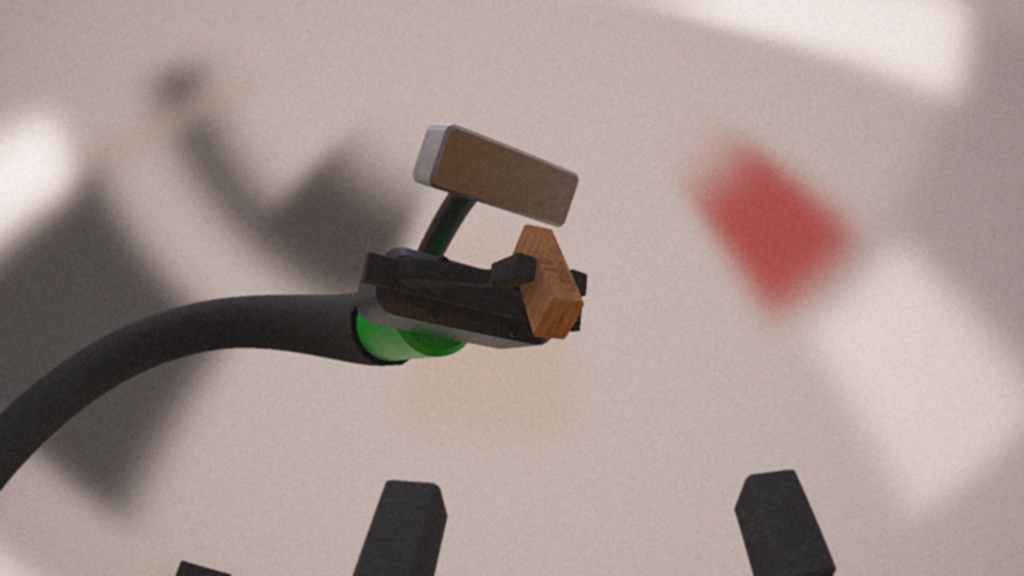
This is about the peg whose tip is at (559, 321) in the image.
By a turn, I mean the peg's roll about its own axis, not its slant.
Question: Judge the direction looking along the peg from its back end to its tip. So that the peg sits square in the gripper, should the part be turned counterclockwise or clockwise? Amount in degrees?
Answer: counterclockwise, 10.1 degrees
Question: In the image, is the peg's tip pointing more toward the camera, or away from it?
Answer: toward
